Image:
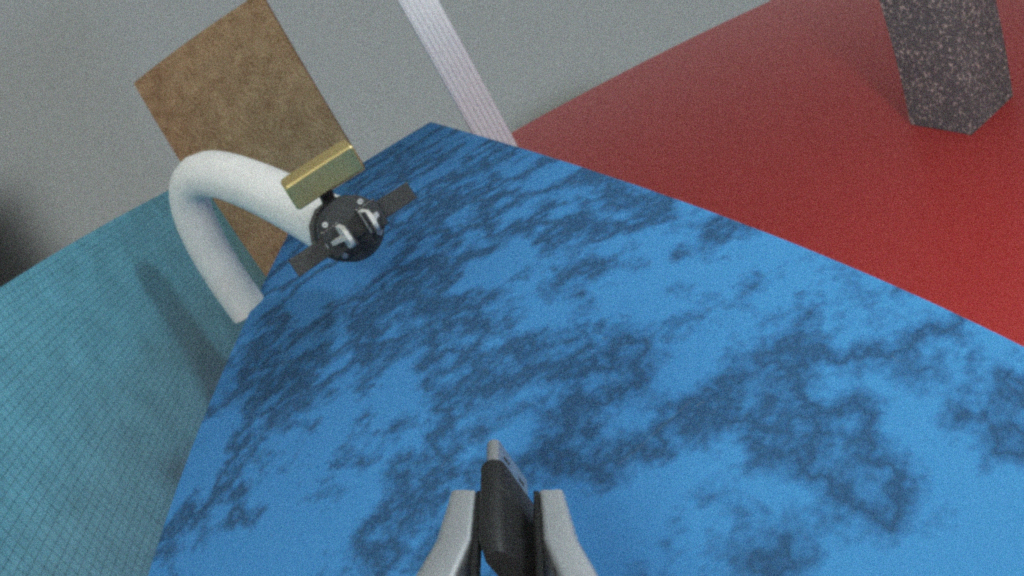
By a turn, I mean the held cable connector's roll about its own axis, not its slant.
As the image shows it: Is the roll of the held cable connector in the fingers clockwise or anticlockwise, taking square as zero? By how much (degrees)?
28° anticlockwise

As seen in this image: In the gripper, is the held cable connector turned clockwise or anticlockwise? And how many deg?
28° anticlockwise

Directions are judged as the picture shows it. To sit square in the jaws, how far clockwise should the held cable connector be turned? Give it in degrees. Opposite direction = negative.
+28

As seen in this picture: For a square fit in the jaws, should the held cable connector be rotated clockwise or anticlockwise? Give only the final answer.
Clockwise
